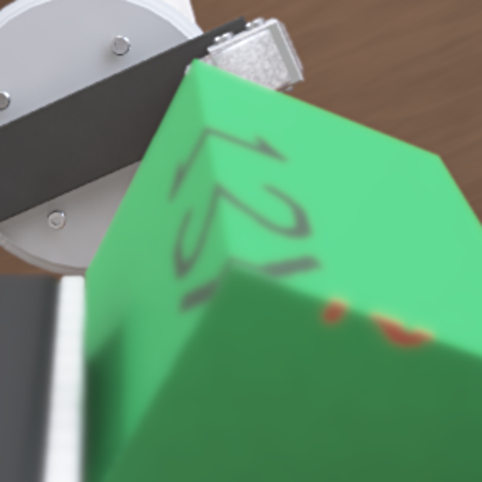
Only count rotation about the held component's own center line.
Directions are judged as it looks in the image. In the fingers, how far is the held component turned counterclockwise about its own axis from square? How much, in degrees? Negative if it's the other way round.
-23.1
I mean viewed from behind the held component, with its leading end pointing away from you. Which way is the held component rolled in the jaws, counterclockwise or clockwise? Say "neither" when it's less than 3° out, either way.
Clockwise
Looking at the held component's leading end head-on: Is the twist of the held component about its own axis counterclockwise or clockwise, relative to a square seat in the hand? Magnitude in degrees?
Counterclockwise, 23.1°
